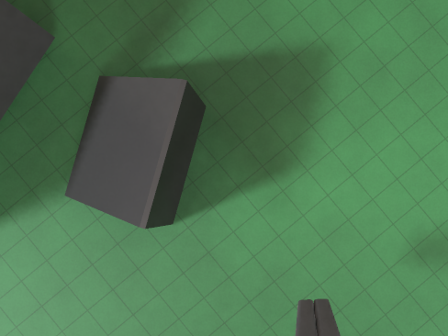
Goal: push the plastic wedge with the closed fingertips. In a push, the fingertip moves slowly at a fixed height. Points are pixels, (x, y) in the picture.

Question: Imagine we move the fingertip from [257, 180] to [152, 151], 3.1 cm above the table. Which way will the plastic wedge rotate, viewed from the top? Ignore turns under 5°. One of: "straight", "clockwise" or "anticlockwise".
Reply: straight
